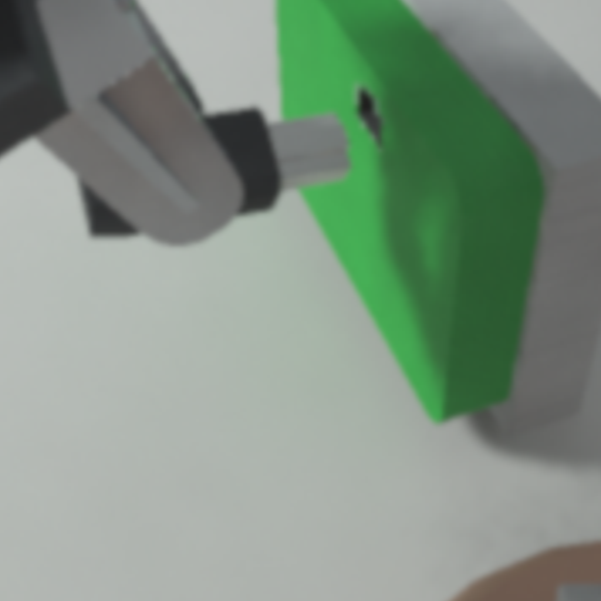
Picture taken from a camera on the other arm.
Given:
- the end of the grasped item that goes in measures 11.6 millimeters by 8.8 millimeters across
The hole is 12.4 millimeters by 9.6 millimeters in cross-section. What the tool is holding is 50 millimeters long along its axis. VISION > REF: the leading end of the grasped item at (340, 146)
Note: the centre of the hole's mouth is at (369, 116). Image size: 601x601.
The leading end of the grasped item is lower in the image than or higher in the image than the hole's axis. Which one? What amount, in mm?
lower, 4 mm
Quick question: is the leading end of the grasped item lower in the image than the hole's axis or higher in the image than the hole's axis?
lower
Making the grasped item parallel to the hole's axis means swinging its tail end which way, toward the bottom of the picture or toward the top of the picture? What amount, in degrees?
down, 4°
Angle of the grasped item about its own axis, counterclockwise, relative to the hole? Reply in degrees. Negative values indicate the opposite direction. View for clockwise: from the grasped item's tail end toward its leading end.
-30
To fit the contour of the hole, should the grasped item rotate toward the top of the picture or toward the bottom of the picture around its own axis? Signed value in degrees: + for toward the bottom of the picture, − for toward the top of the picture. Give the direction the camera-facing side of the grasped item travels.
-30
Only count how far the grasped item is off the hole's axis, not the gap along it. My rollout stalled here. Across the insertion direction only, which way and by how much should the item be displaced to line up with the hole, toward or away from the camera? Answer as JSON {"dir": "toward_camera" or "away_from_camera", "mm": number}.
{"dir": "away_from_camera", "mm": 3}
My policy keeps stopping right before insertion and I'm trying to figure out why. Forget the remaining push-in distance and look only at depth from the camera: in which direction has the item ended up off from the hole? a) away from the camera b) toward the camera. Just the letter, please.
b
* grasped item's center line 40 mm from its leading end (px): (136, 180)
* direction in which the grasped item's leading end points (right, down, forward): [0.93, -0.19, 0.32]
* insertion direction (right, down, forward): [0.92, -0.26, 0.28]
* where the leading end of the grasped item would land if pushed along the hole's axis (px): (379, 136)
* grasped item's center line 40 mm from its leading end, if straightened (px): (139, 197)
